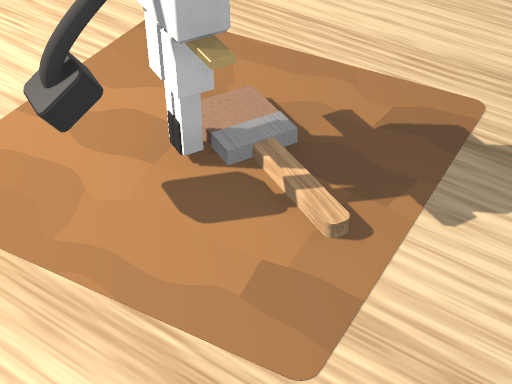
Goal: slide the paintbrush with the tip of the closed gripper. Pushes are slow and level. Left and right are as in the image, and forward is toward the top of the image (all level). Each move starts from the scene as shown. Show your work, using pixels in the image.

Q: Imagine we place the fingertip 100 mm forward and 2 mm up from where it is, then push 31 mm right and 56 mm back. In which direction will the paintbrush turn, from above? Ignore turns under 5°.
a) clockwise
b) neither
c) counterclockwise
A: Center of mass: (259, 143)
Path: (194, 72) to (230, 109)
The line of the push goes through the center of mass.
That leaves almost no lever to turn it.
Answer: b

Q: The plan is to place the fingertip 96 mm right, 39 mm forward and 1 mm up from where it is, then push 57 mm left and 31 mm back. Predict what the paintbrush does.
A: Center of mass: (259, 143)
Path: (315, 113) to (240, 136)
Looking along the push, its line passes 12 mm right of the center of mass.
Pushing on the right turns it counterclockwise.
Answer: It slides, and turns counterclockwise by about 15° (seen from above).
